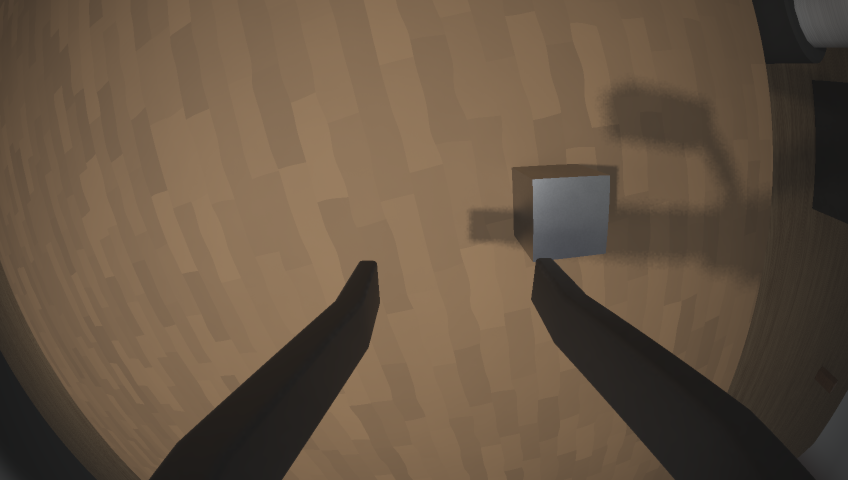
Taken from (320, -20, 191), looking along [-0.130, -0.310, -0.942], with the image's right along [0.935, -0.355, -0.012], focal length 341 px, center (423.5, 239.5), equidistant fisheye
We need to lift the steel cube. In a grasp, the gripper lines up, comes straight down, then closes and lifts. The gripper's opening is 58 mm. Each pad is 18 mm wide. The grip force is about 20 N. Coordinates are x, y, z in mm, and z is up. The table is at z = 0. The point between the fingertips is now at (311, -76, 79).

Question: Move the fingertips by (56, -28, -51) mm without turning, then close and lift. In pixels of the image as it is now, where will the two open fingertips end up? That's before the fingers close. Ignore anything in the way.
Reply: (511, 250) and (608, 248)

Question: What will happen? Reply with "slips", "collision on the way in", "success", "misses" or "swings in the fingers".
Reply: success
